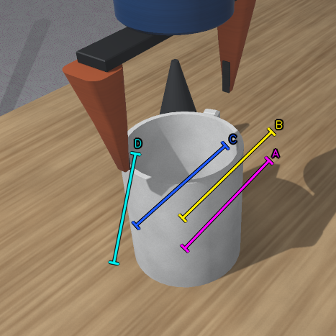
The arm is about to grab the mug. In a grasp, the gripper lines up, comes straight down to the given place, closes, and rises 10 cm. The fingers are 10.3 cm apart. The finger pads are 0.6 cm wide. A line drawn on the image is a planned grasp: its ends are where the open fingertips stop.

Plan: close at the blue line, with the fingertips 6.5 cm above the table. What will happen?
It's held firmly, and lifts cleanly.
